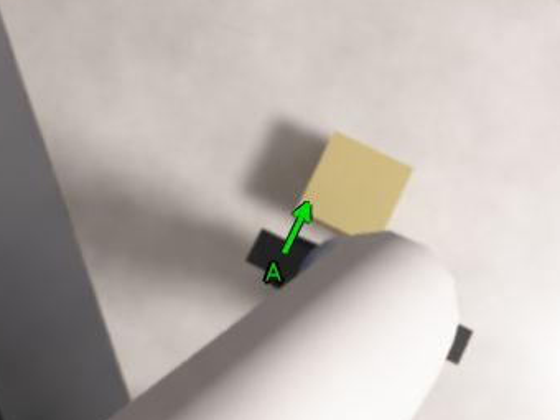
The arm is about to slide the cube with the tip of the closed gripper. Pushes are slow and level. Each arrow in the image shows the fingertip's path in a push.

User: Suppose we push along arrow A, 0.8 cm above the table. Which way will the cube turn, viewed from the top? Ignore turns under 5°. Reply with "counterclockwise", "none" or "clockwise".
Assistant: clockwise
